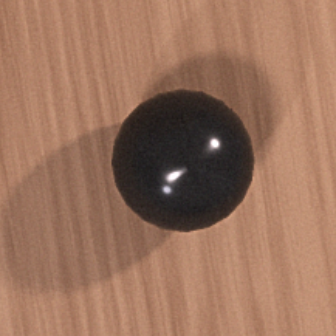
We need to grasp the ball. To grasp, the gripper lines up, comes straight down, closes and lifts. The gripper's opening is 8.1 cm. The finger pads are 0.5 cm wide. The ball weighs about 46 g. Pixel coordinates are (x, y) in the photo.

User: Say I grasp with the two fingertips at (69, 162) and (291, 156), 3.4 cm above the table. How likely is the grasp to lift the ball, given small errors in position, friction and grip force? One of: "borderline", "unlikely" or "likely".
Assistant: borderline
